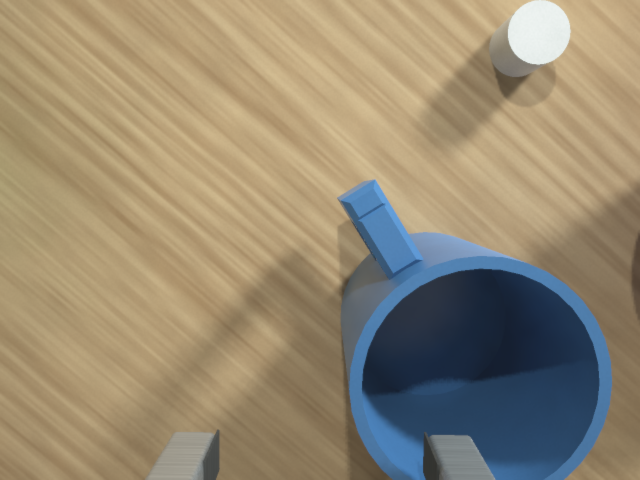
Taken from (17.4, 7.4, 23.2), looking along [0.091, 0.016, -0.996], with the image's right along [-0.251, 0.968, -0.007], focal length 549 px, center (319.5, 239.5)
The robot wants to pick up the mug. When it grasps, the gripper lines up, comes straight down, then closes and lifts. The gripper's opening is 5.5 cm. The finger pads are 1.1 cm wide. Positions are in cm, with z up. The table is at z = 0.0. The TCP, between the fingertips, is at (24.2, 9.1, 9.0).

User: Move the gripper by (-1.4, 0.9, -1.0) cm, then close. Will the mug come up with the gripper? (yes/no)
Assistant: yes
